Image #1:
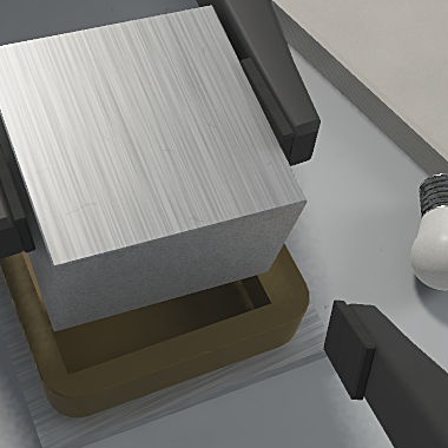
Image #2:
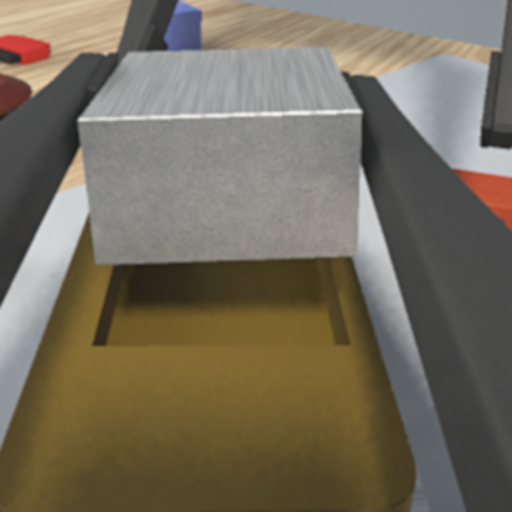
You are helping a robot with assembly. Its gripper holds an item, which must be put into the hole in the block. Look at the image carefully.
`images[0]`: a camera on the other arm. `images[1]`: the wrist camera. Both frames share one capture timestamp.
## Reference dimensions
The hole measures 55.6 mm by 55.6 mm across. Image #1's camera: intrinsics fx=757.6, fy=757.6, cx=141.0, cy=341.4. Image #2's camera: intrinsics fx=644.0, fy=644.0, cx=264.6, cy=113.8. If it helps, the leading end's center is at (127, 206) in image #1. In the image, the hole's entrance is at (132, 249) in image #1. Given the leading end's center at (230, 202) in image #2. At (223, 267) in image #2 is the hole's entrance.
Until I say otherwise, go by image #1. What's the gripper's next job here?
Swing the item's tail end 5° to the left and 2° further from the camera, pivoting on its leading end. Shift the item 1.5 mm to the right. Then slide it straight in.
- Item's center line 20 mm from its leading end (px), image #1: (134, 157)
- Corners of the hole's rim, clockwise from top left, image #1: (1, 198), (188, 141), (271, 303), (68, 375)
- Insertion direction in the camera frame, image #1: [-0.02, 0.41, 0.91]
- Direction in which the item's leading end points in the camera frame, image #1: [-0.10, 0.37, 0.92]
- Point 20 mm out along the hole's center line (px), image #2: (225, 198)
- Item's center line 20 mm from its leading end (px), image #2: (227, 124)
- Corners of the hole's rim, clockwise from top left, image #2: (128, 209), (317, 211), (350, 345), (91, 346)
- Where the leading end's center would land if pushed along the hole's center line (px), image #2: (228, 269)
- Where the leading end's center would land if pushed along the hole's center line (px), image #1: (127, 248)

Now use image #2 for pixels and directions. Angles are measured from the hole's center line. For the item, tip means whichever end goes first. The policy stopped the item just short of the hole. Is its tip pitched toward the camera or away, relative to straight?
Its tip is pitched toward the camera.

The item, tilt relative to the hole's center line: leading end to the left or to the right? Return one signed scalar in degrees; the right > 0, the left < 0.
4

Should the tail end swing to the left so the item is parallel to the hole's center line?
No
